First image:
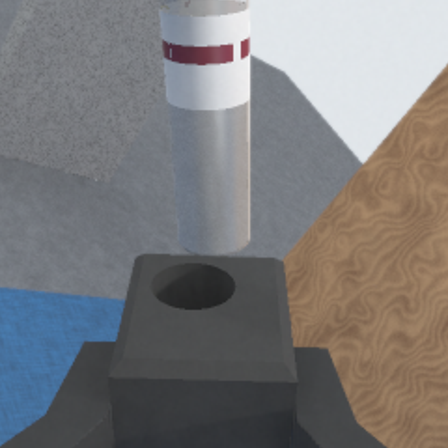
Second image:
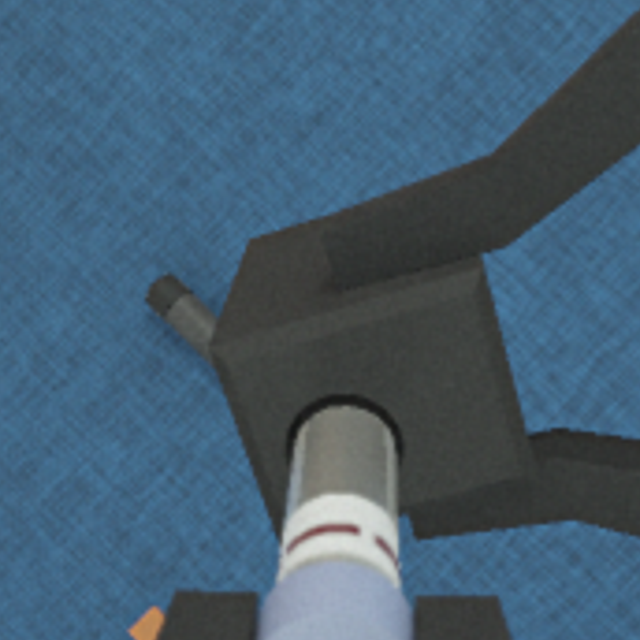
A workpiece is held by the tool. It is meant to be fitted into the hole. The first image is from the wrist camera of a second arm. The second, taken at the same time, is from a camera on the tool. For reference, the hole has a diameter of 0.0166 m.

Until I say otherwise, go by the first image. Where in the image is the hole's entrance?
[193, 285]
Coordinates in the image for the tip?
[214, 241]
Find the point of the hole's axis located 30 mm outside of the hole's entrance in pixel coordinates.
[192, 135]
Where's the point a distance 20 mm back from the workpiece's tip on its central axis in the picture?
[210, 134]
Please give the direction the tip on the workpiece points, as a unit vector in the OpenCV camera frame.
[0.02, 0.80, 0.61]
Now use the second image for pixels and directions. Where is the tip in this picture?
[344, 450]
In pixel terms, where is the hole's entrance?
[344, 450]
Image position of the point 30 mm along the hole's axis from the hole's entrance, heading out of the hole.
[338, 542]
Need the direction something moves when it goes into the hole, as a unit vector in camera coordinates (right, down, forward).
[0.02, -0.46, 0.89]
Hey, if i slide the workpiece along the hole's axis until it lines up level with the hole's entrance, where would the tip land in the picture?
[346, 421]
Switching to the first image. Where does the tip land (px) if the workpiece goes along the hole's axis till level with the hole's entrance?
[213, 290]
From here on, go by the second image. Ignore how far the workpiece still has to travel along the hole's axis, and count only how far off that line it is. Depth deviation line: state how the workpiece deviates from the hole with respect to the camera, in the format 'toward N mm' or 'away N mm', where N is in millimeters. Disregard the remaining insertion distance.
toward 4.3 mm
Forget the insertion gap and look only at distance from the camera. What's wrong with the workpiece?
Too close to the camera.
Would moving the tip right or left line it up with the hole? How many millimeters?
0.1 mm left
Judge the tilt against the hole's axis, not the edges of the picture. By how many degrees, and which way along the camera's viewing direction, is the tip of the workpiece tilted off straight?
3° toward the camera
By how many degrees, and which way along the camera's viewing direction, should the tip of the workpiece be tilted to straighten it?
3° away from the camera
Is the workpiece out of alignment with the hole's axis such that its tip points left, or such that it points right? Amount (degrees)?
0°
